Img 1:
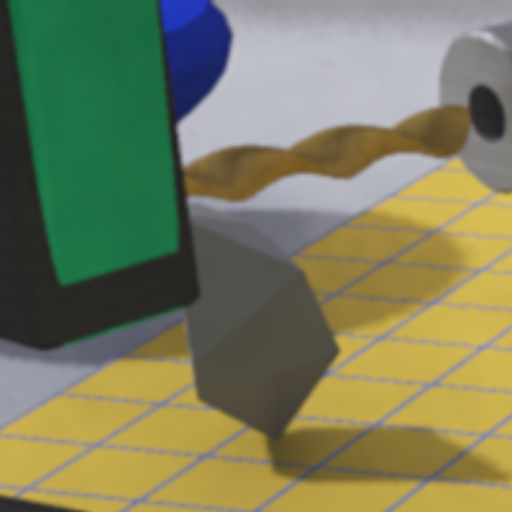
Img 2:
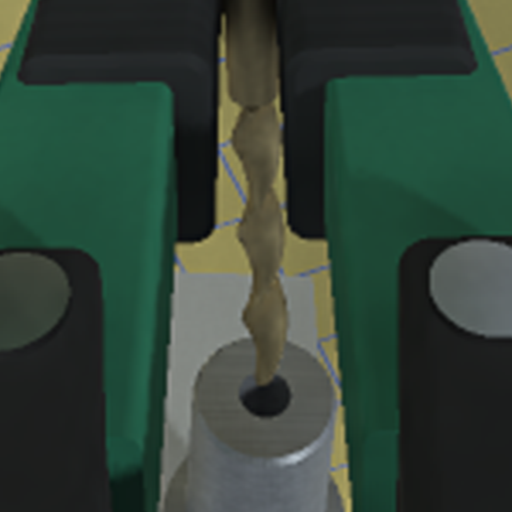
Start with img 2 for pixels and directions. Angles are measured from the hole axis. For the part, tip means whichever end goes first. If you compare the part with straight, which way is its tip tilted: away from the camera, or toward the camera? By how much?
Away from the camera, 5.0 degrees
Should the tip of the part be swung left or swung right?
It should be swung left.
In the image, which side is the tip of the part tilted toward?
Right
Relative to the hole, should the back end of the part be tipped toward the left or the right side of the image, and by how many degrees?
Toward the right side, 5.3 degrees
